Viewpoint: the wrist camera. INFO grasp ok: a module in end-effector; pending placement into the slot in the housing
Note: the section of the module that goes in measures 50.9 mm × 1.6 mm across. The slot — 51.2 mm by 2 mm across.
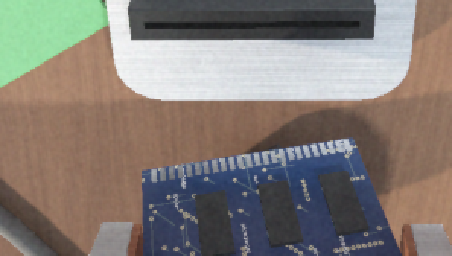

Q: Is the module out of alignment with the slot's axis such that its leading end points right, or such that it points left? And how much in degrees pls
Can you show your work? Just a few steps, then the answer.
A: Leading end at x=249, y=155
20 mm back along its center line: x=266, y=230
If it were straight, that would be at x=247, y=232
The difference has a component of 18.5 px right
At about 4.78 px/mm, that's 18.5 / 4.78 = 3.9 mm
Its back end leans asin(3.9 / 20) = 11° that way, so its leading end points left
Answer: Left, 11°

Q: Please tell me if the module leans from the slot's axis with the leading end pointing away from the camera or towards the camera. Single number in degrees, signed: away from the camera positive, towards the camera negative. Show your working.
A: Leading end at x=249, y=155
20 mm back along its center line: x=266, y=230
If it were straight, that would be at x=247, y=232
The difference has a component of 0.3 px towards the camera
At about 3.26 px/mm, that's 0.3 / 3.26 = 0.1 mm
Its back end leans asin(0.1 / 20) = 0° that way
Answer: 0

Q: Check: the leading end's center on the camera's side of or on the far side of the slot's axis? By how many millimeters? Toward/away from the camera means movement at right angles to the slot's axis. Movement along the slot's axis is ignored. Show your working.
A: Leading end at x=249, y=155, slot at x=251, y=25
Gap along the axis ≈ 12.7 mm
Pushed straight in, it lands at x=250, y=115
Its miss has a component of 90.3 px away from the camera
Scale that way ≈ 3.19 px/mm
Offset = 90.3 / 3.19 = 28.3 mm
Answer: Far side, 28.3 mm
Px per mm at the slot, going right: 4.2
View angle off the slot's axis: 37°
